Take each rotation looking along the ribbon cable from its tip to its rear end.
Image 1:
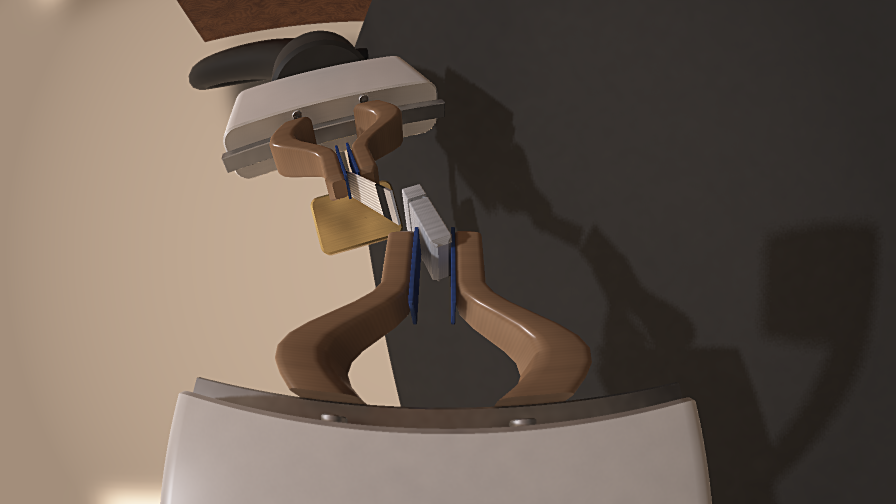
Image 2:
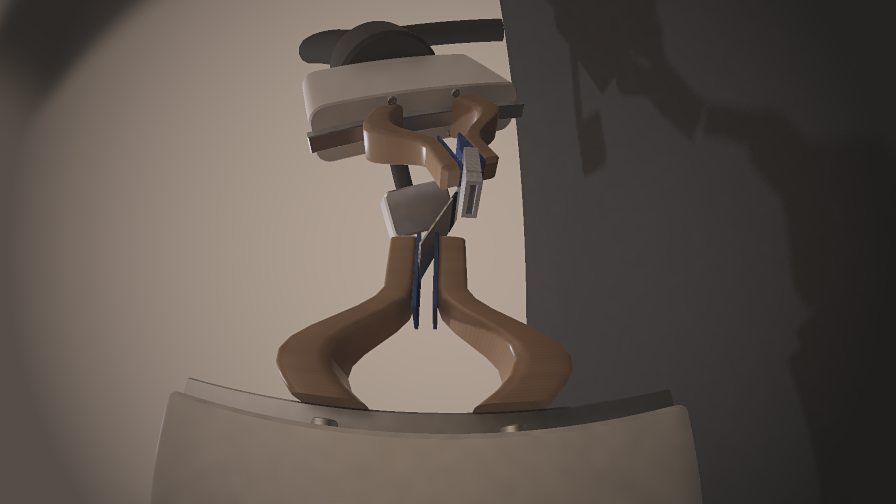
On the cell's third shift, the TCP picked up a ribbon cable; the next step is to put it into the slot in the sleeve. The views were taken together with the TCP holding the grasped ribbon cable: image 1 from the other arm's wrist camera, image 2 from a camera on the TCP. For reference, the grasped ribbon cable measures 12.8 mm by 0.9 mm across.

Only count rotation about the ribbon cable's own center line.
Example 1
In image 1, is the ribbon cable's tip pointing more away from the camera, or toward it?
toward
